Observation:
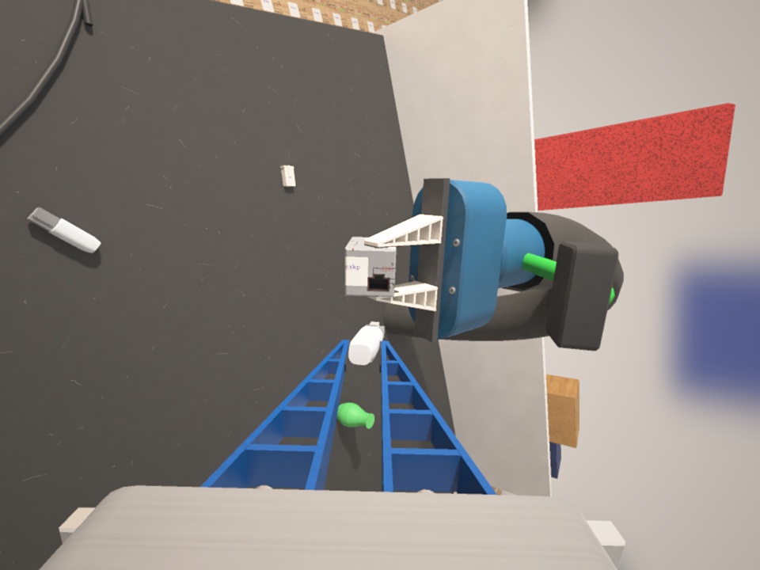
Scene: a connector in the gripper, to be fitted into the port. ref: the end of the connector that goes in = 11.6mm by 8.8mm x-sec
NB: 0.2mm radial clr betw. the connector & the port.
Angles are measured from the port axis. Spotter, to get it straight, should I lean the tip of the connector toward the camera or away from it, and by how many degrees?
Toward the camera, 7°
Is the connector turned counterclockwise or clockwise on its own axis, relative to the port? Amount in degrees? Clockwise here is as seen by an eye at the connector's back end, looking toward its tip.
0°
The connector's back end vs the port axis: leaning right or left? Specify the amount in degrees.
Left, 9°
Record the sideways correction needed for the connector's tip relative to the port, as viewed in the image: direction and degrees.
Left, 9°
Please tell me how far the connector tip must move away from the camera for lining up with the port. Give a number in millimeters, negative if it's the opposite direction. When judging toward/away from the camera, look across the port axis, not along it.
-28
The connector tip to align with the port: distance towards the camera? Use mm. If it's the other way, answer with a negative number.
28
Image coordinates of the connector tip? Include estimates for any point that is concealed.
[375, 330]
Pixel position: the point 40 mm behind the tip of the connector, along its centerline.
[362, 350]
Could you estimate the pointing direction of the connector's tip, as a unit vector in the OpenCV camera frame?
[0.15, -0.13, 0.98]
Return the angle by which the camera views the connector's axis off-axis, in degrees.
18°
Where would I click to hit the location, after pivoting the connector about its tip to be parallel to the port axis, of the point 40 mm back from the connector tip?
[374, 359]
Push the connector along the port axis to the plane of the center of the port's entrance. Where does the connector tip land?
[375, 326]
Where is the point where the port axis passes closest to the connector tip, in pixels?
[378, 286]
